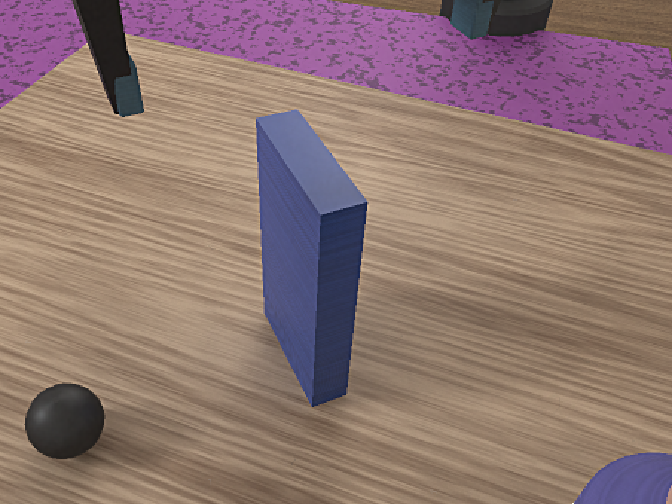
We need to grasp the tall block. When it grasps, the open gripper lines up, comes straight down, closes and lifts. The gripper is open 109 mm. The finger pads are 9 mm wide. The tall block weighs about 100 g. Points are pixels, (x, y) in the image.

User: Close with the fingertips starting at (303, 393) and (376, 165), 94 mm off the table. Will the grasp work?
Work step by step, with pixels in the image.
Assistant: Way in: clear.
The fingers overlap it by 18 mm from their tips.
They only catch its edge, so the first finger pushes it aside.
Answer: No.
